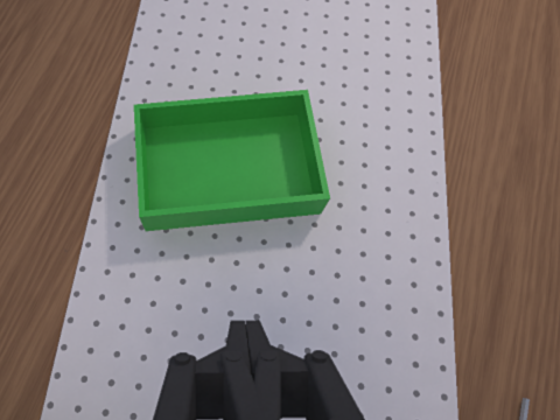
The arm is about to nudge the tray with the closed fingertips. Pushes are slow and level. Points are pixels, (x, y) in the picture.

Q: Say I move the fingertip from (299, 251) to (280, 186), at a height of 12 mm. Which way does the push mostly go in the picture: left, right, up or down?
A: up

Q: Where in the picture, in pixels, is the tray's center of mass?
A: (227, 162)

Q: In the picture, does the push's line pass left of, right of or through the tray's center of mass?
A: Right of it

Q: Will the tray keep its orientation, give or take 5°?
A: No
